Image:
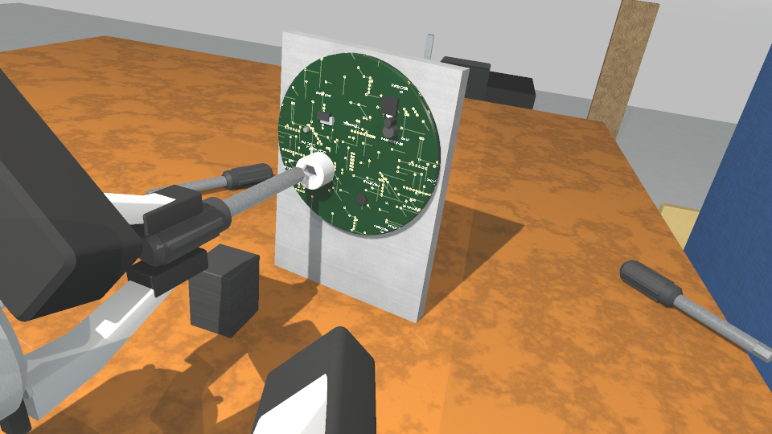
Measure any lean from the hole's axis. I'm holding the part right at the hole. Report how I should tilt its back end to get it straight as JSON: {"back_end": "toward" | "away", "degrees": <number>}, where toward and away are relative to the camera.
{"back_end": "away", "degrees": 1.8}

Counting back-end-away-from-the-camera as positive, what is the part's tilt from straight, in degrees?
-1.8 degrees

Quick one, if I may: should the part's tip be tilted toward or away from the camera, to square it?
Toward

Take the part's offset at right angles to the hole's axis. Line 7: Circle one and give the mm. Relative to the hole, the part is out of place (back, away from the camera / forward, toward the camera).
Back, away from the camera, 4 mm

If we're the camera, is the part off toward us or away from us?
away from us

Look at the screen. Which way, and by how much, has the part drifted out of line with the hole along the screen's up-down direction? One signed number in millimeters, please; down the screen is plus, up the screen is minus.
-3 mm
